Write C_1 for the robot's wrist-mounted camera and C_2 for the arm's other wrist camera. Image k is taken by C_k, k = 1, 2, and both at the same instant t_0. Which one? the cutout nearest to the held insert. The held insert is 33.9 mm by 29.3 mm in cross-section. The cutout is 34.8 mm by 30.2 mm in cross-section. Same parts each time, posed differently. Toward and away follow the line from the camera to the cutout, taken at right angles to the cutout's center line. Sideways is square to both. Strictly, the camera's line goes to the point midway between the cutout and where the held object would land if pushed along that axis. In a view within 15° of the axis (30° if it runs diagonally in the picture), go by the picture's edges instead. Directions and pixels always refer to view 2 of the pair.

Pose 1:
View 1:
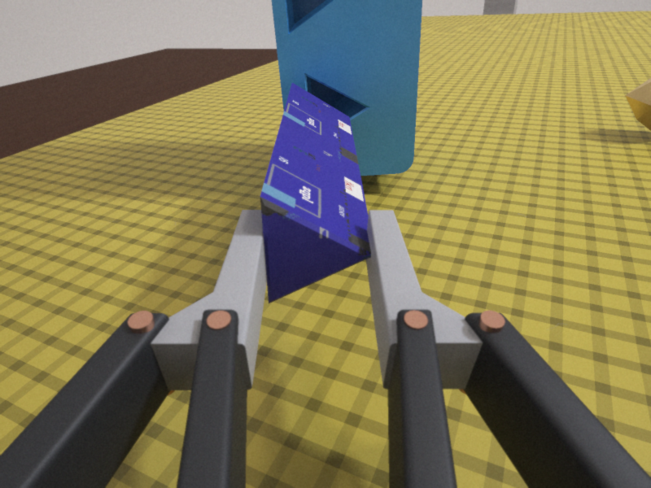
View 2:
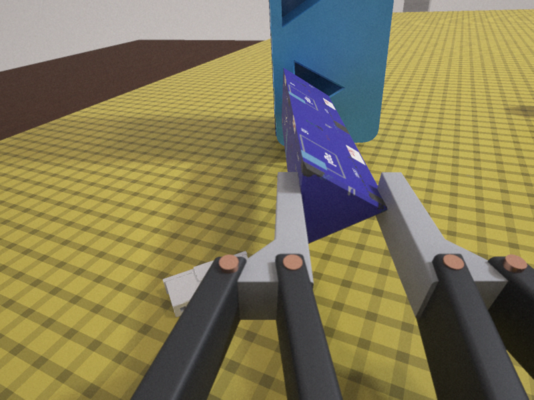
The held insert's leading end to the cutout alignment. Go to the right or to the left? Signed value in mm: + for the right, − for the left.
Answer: 8.9
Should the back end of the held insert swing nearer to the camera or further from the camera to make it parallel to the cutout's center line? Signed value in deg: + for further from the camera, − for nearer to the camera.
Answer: 0.0
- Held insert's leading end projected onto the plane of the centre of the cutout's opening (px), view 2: (297, 94)
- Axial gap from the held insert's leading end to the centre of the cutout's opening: 2.3 mm

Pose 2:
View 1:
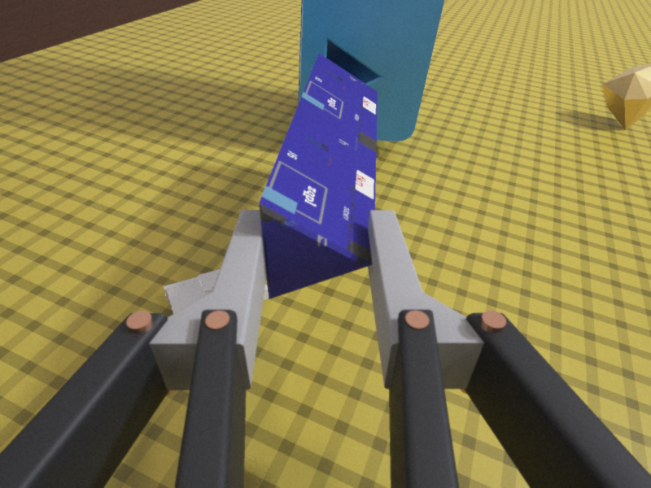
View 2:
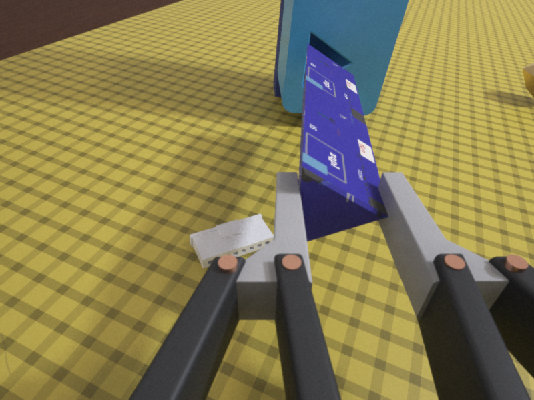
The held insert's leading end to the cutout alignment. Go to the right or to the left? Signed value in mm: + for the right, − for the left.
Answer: 3.1
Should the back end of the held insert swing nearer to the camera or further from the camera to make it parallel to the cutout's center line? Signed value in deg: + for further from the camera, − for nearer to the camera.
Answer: 6.2
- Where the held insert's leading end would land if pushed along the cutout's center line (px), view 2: (315, 58)
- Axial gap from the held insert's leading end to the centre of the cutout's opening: 23.9 mm

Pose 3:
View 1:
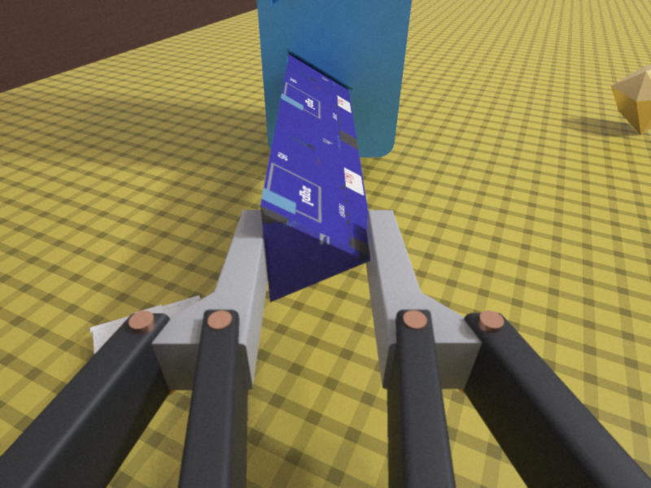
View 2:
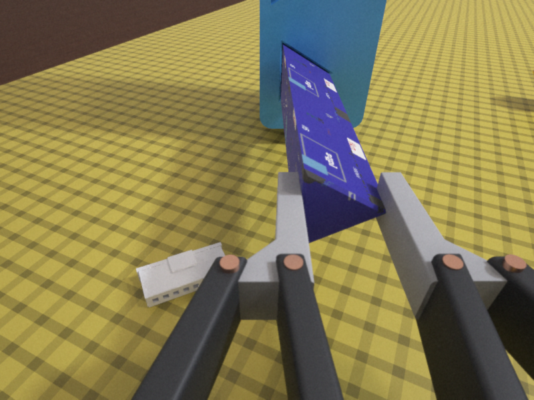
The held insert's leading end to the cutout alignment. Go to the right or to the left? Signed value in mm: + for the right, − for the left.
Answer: 0.0
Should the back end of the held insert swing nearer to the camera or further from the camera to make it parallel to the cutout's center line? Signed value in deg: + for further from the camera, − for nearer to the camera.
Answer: 0.0
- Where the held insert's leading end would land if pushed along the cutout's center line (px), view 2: (297, 72)
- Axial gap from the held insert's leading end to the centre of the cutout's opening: 1.2 mm
